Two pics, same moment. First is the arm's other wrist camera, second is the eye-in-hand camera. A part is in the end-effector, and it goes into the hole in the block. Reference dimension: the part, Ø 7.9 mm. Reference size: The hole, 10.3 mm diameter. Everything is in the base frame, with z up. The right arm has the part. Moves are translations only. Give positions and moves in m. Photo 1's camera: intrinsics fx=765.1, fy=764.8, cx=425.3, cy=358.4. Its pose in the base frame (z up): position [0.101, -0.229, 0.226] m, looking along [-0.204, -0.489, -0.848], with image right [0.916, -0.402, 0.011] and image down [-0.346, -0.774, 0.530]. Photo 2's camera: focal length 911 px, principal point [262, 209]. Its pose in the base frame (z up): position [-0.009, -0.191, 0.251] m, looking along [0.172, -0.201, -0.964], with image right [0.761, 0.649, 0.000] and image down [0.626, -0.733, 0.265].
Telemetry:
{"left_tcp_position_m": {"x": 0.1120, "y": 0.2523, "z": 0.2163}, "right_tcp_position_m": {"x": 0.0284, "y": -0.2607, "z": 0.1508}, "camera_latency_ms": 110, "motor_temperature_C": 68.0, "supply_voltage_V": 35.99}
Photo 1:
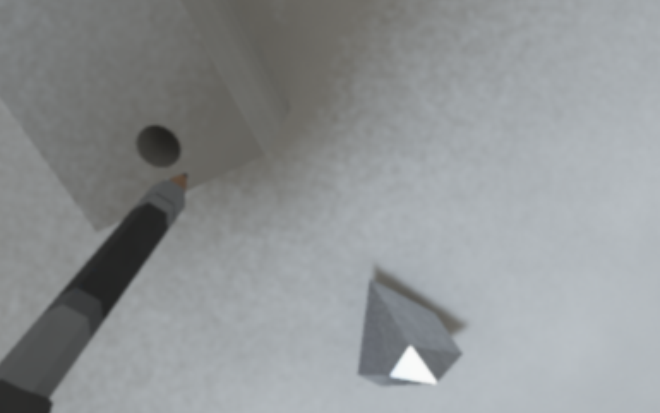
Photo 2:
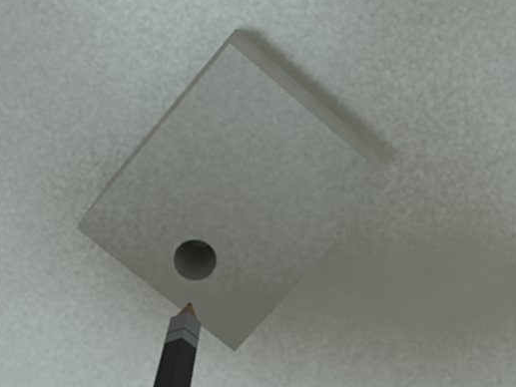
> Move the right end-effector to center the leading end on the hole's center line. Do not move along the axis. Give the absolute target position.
{"x": 0.0235, "y": -0.2536, "z": 0.1508}
